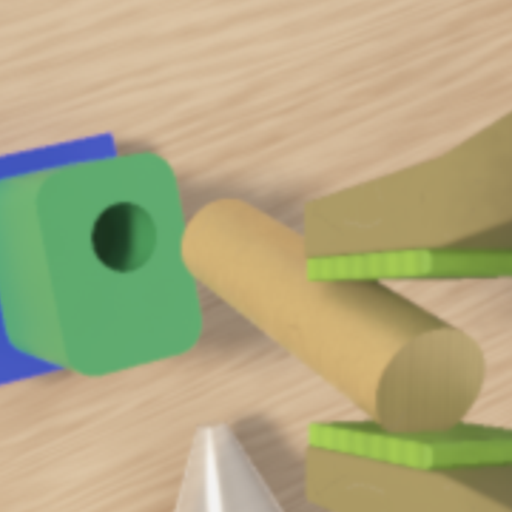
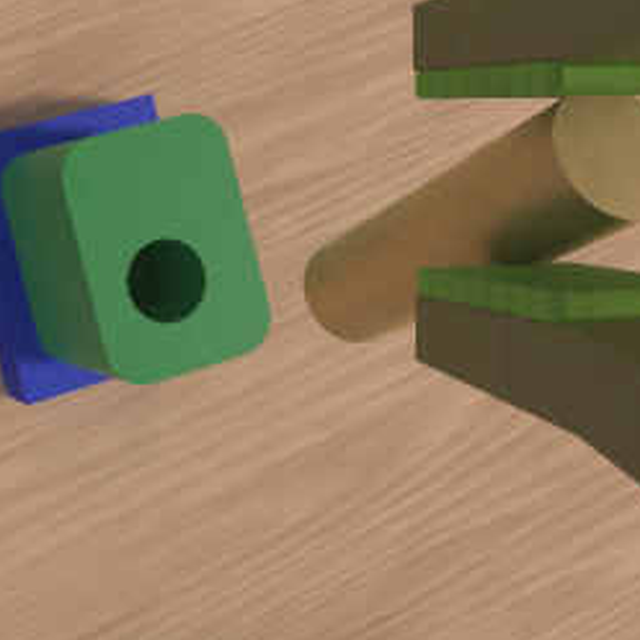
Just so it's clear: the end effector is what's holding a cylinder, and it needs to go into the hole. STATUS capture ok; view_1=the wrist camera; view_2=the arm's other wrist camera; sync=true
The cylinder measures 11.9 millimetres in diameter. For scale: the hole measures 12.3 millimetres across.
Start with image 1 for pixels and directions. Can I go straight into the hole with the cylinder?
Not yet. Tilt the cylinder's rear end 17 degrees up in the image, pivoting on its tip. Move the cylinder 4.6 mm away from the camera. Then slide it straight in.
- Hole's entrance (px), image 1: (124, 237)
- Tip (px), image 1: (223, 241)
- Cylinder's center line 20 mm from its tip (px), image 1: (298, 294)
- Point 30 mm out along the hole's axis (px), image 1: (203, 239)
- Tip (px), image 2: (351, 291)
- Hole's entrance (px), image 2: (166, 280)
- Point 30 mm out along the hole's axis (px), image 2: (257, 288)
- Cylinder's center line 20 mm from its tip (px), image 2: (448, 240)
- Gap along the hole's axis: 44.6 mm
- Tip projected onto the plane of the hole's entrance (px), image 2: (196, 279)
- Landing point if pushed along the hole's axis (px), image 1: (99, 237)
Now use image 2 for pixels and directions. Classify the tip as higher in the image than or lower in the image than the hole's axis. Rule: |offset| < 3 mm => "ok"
ok
